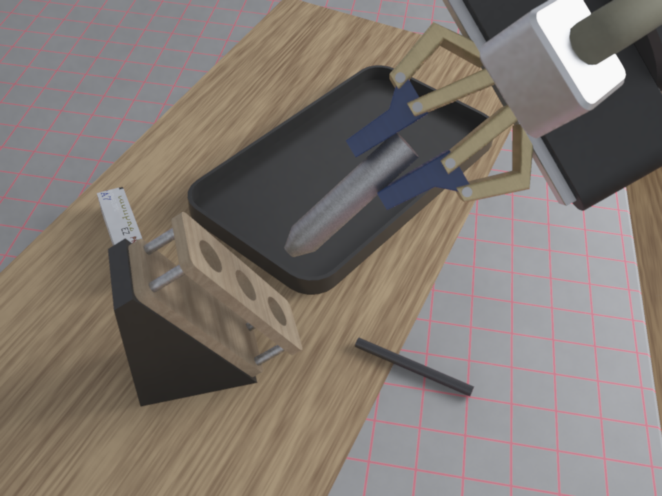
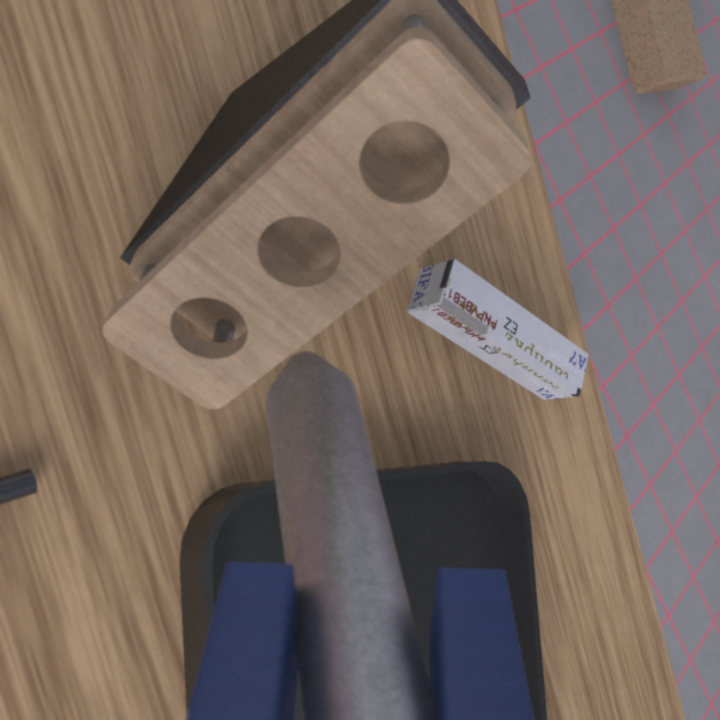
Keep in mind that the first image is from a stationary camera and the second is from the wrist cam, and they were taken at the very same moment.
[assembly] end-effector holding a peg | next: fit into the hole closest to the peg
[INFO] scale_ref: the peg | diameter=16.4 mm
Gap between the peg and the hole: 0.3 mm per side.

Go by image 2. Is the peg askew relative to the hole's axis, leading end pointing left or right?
Left
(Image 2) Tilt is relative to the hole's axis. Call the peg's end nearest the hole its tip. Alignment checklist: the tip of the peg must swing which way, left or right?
right
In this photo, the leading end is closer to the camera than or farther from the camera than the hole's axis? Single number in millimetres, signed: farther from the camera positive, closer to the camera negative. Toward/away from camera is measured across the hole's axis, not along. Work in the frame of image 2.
8
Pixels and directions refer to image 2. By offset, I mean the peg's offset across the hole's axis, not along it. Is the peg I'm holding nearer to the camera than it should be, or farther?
It's farther than it should be.
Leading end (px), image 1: (289, 251)
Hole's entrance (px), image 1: (245, 285)
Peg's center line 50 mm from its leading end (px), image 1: (365, 182)
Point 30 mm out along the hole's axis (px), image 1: (298, 254)
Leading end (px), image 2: (304, 364)
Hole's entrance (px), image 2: (299, 252)
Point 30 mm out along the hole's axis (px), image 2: (284, 345)
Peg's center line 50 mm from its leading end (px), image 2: (346, 588)
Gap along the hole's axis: 25 mm
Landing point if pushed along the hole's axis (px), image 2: (314, 289)
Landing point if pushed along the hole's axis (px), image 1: (247, 276)
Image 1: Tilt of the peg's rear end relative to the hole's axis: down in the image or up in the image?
Up
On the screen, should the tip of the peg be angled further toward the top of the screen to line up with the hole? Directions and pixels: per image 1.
Yes
